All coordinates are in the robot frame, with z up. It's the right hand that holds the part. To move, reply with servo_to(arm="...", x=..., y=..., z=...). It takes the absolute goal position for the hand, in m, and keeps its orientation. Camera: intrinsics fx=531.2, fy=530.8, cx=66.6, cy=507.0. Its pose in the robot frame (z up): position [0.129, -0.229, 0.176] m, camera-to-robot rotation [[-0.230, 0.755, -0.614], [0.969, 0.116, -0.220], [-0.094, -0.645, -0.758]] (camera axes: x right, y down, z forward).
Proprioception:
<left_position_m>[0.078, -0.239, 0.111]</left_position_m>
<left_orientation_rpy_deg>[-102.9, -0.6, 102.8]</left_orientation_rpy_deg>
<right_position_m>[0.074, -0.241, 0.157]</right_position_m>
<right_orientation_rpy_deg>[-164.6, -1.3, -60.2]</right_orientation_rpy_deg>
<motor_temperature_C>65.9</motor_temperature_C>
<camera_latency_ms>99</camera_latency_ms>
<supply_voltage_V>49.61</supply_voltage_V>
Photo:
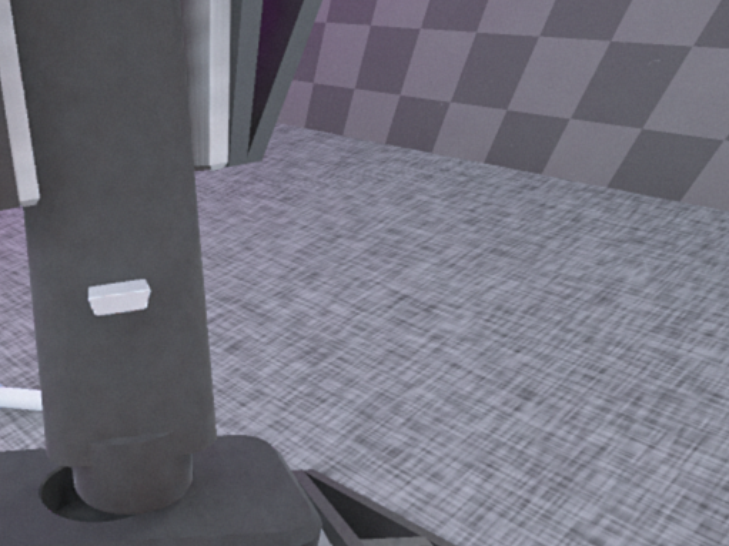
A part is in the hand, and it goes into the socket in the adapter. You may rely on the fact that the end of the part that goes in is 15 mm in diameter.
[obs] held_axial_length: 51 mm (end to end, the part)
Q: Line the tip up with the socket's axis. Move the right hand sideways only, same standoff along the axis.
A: servo_to(arm="right", x=0.075, y=-0.245, z=0.157)
